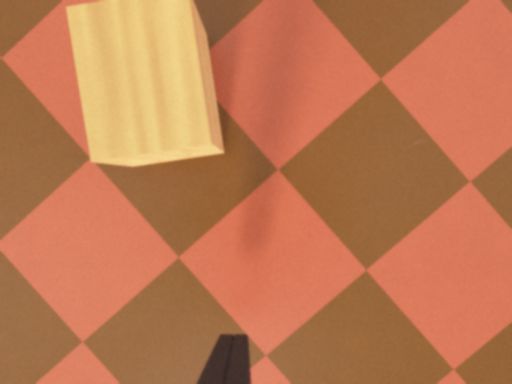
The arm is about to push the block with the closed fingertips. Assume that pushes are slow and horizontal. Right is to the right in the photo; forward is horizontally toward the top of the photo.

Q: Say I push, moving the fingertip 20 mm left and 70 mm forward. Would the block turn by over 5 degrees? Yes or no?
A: No

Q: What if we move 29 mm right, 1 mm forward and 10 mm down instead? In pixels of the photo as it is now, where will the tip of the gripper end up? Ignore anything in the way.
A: (313, 330)

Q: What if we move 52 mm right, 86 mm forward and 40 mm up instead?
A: (472, 32)

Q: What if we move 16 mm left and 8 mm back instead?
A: (188, 367)

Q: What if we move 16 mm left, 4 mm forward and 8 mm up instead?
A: (181, 344)
